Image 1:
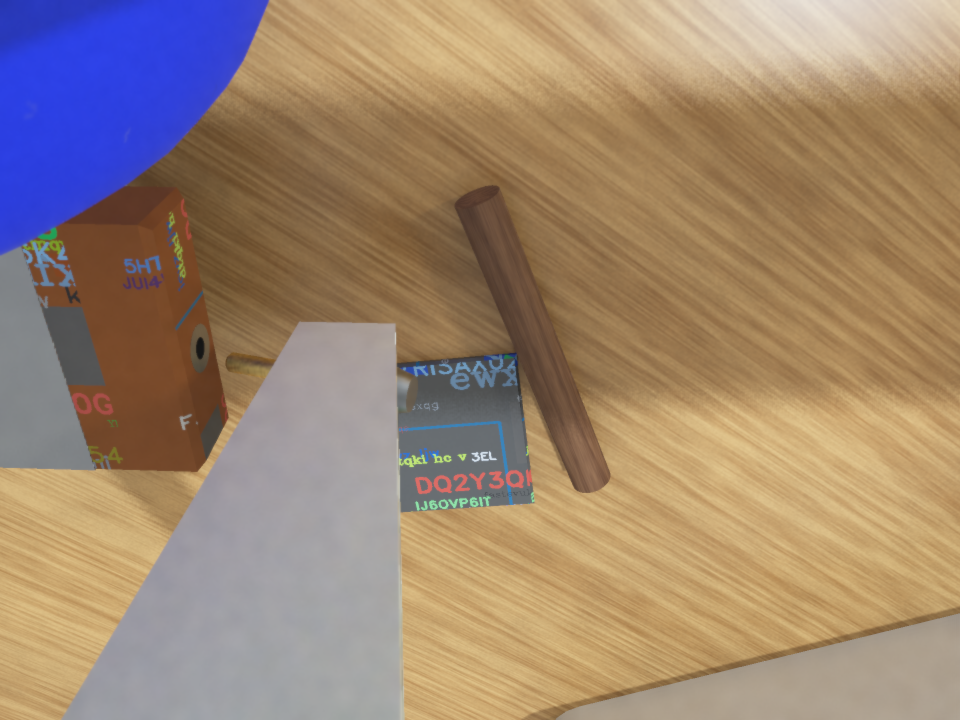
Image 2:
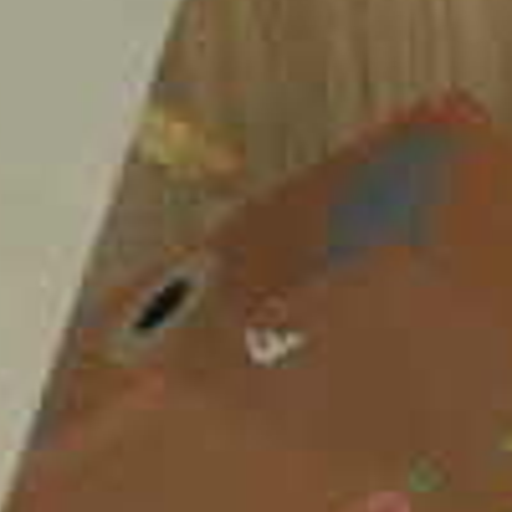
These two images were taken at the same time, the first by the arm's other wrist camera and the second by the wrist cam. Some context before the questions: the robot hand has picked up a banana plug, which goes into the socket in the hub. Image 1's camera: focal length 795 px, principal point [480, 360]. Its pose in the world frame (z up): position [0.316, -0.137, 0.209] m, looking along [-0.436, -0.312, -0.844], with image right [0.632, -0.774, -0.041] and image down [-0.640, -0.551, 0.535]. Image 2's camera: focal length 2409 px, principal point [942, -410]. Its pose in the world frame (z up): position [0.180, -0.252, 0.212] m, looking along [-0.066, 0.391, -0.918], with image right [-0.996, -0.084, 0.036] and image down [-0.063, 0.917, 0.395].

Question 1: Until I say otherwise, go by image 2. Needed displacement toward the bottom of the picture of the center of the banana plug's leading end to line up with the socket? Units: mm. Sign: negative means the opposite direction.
+7.7

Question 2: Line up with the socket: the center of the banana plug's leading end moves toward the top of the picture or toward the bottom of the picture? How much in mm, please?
down, 7.7 mm

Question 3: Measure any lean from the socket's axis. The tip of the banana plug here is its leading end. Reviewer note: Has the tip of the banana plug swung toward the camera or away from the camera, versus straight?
The tip has swung 11° away from the camera.

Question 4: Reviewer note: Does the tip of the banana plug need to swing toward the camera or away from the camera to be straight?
The tip needs to swing 11° toward the camera.

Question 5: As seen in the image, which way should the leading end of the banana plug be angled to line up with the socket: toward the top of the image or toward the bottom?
bottom

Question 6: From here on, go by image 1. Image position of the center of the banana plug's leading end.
[229, 361]

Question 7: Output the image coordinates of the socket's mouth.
[200, 348]

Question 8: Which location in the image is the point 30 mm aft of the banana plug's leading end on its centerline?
[370, 386]

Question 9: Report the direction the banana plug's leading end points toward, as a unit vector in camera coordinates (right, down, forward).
[-0.97, -0.16, 0.20]

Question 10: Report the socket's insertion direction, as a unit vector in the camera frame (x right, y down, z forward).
[-1.00, -0.02, 0.03]

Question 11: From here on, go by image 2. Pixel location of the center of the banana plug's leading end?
[220, 186]

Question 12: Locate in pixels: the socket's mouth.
[163, 306]

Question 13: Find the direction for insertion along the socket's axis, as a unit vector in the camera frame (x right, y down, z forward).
[0.56, 0.75, 0.34]

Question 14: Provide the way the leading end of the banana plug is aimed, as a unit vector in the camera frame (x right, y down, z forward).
[0.52, 0.66, 0.54]

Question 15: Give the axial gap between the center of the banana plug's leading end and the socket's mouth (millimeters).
3.1 mm

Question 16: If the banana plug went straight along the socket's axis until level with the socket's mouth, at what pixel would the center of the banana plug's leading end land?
[250, 216]

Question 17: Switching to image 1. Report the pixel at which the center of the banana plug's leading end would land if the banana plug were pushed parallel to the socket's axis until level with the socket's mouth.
[213, 361]

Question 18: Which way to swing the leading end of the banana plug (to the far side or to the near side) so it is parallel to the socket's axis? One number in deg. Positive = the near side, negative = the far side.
+10

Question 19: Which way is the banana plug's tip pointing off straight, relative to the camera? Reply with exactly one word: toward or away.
away
